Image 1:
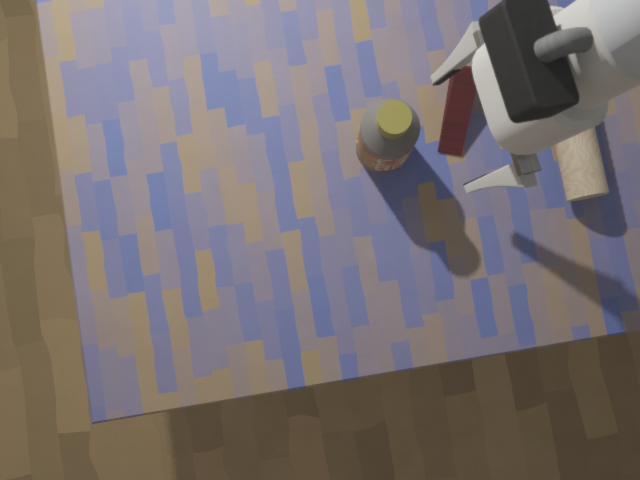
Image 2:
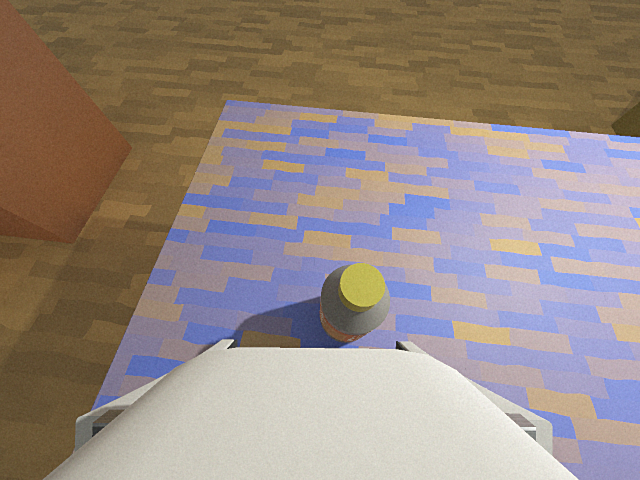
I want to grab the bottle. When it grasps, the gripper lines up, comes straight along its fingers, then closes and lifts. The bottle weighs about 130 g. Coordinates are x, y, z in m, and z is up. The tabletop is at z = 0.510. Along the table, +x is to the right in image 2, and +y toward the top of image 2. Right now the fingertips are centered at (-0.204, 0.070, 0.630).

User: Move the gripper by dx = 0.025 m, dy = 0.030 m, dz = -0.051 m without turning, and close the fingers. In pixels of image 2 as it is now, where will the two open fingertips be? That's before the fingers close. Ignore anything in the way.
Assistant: (295, 308) and (404, 309)

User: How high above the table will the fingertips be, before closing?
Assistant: 0.069 m

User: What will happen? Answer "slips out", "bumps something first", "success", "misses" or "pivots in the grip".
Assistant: success
